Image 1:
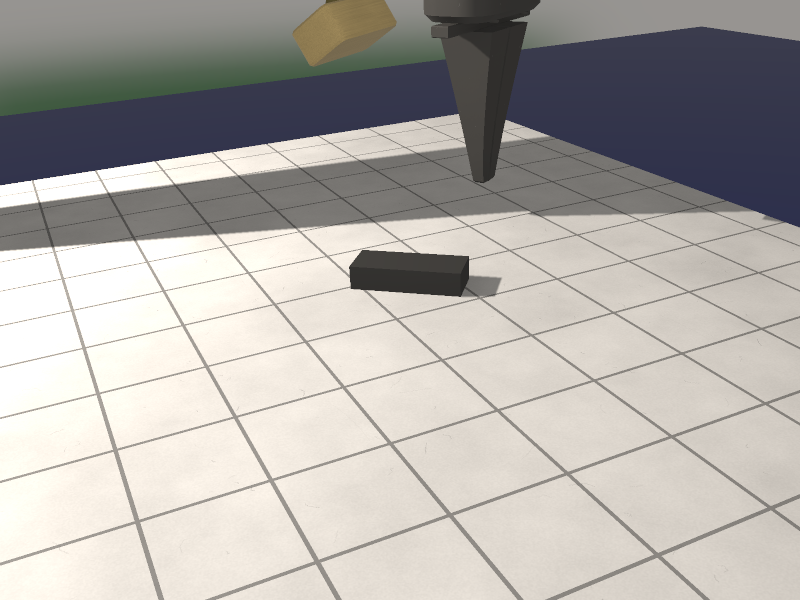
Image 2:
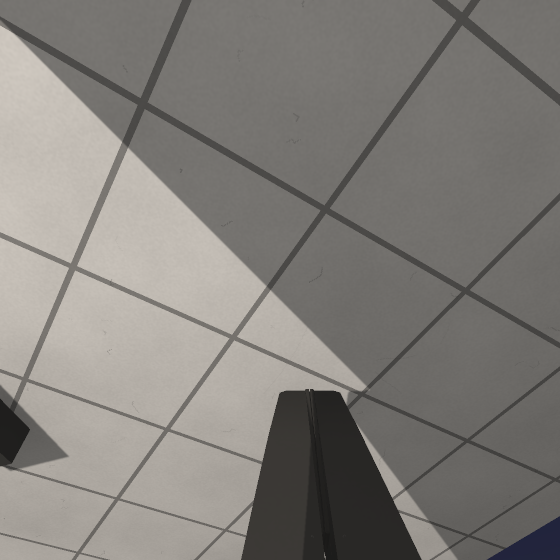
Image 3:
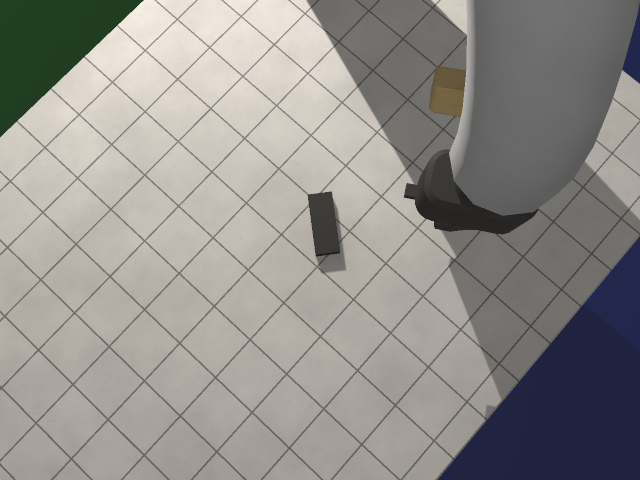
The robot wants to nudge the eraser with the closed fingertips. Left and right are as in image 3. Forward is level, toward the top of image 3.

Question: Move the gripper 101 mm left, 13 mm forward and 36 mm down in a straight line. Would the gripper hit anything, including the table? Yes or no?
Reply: Yes
